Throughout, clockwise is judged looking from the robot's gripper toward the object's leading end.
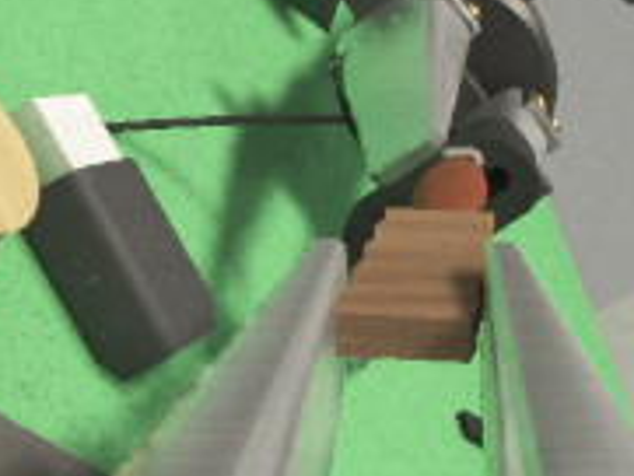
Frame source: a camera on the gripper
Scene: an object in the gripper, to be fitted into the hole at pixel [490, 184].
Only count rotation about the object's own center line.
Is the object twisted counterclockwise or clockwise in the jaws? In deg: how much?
0°
